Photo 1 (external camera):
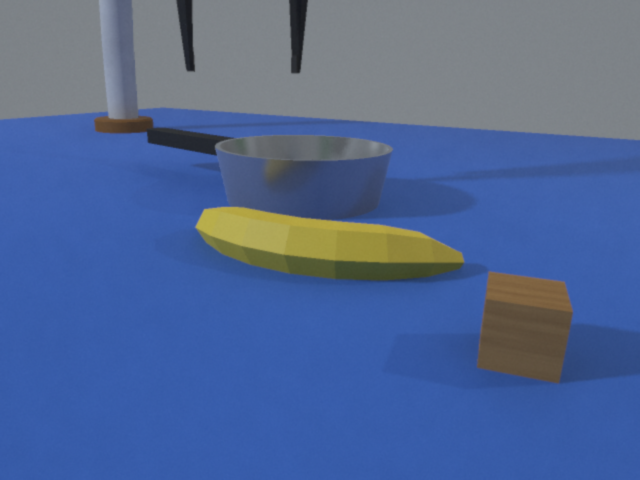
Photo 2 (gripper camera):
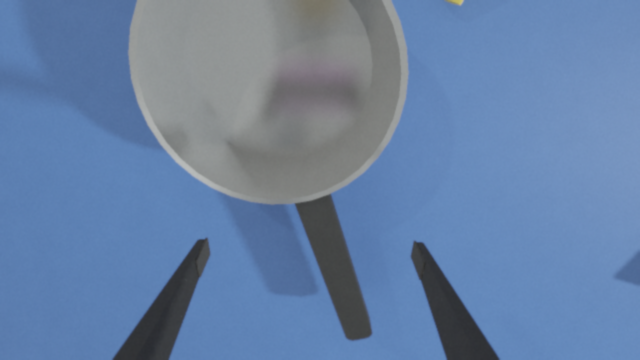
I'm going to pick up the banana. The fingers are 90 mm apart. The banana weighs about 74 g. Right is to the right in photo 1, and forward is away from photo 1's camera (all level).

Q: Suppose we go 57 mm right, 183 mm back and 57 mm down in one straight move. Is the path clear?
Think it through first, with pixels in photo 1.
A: Path of the gripper's tip: (246, 72) to (310, 193)
Height above the table: 97 mm to 40 mm
Nothing is in the way.
Answer: Yes.
